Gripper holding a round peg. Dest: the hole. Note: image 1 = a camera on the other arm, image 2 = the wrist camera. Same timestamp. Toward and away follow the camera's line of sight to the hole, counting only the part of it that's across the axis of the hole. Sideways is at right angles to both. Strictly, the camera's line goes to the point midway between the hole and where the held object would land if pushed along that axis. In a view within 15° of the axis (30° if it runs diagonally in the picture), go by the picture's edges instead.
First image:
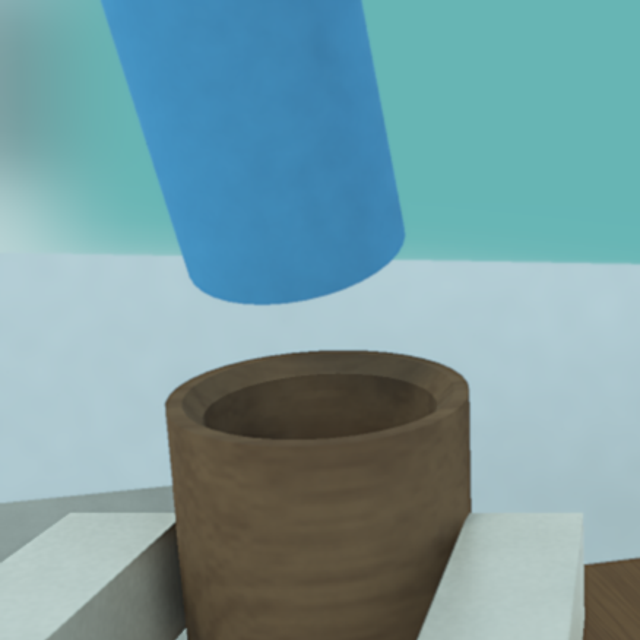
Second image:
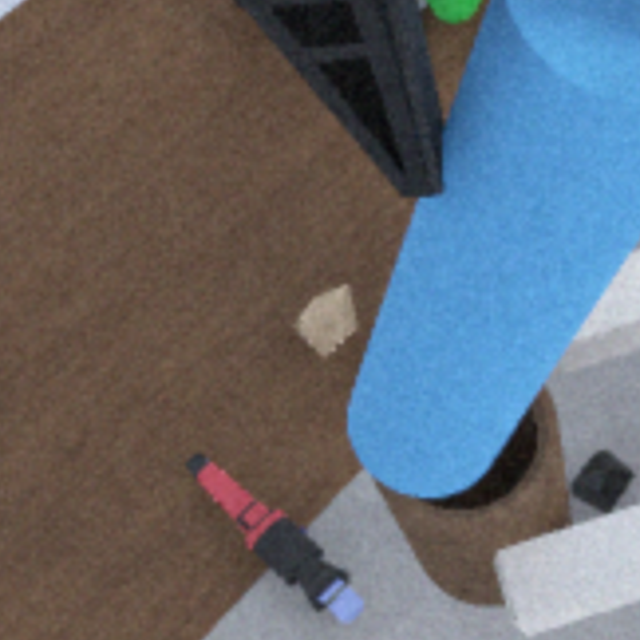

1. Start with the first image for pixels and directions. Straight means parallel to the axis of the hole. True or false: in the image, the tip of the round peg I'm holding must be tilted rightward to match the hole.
False
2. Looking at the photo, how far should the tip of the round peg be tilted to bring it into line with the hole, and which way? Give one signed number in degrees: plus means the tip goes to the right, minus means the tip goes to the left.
-9°
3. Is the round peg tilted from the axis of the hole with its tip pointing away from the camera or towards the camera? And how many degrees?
Away, 16°
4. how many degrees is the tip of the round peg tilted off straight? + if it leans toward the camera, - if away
-16°
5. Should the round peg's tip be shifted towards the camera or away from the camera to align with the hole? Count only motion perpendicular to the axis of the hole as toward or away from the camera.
Towards
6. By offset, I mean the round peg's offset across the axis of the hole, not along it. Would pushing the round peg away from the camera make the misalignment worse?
Yes
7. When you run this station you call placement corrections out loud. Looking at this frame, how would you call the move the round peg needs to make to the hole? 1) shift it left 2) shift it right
2
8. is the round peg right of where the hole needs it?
no
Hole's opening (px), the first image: [321, 392]
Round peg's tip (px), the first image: [298, 247]
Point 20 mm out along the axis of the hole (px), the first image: [312, 218]
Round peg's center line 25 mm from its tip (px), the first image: [244, 32]
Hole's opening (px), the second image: [460, 433]
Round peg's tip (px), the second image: [424, 423]
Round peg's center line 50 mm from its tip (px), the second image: [498, 272]
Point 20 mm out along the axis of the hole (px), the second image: [445, 386]
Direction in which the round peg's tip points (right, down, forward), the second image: [-0.28, 0.36, 0.89]
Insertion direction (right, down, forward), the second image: [0.05, 0.36, 0.93]
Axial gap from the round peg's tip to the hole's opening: 16 mm
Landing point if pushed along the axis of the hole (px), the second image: [437, 458]
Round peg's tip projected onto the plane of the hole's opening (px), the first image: [305, 378]
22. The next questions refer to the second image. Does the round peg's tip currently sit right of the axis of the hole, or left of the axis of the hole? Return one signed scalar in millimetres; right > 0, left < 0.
-5
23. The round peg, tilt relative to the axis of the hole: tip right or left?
Left
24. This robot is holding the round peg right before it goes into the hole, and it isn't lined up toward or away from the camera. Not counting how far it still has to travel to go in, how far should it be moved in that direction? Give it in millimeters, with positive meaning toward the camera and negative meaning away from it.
-3 mm
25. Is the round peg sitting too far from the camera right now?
No
